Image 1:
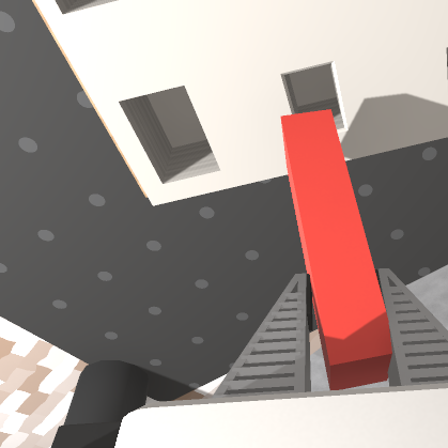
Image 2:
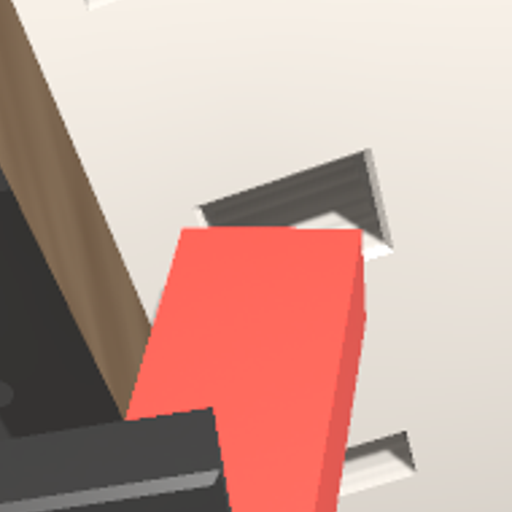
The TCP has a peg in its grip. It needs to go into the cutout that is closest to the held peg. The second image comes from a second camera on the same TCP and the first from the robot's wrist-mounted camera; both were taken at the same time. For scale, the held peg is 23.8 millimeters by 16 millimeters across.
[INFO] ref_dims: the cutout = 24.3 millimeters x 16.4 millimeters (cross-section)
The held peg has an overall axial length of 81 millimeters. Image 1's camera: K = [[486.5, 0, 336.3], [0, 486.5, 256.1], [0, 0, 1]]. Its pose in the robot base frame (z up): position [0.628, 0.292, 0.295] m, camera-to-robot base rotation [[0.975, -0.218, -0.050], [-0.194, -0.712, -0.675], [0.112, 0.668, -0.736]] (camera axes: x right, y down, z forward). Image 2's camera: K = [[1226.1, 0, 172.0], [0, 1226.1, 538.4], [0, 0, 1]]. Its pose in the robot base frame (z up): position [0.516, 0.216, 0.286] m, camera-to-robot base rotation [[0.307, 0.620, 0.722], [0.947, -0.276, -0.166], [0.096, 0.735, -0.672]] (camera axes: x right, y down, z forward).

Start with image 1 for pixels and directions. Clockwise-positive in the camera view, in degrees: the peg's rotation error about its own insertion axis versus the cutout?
9°
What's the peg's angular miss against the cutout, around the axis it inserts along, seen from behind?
9 degrees clockwise
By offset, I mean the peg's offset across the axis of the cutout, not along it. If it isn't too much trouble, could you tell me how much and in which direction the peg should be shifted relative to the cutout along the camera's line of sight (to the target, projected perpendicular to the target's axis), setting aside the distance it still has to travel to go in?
5 mm toward the camera
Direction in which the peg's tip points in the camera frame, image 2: [0.20, -0.80, 0.56]
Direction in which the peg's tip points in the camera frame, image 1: [-0.20, -0.85, 0.49]
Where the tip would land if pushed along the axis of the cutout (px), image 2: [259, 210]
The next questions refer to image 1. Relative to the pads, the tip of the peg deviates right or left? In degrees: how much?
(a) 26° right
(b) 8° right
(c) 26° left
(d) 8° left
d
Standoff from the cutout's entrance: 16 mm
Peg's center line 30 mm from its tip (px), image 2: [238, 442]
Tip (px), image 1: [307, 139]
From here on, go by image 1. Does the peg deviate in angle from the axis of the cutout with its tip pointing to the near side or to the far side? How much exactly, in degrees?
Near side, 18°
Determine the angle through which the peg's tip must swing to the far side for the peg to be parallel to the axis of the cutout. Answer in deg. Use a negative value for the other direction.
+18
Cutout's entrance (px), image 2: [295, 230]
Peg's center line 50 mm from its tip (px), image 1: [337, 269]
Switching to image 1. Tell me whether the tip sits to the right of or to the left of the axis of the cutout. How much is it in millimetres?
Left, 5 mm
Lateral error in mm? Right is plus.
-5 mm
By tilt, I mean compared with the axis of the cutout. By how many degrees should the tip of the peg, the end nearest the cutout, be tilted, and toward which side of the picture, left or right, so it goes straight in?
3° to the right
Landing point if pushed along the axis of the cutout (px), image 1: [304, 118]
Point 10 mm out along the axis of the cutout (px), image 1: [318, 116]
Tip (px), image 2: [276, 274]
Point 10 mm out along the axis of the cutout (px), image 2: [307, 270]
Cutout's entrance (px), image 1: [316, 103]
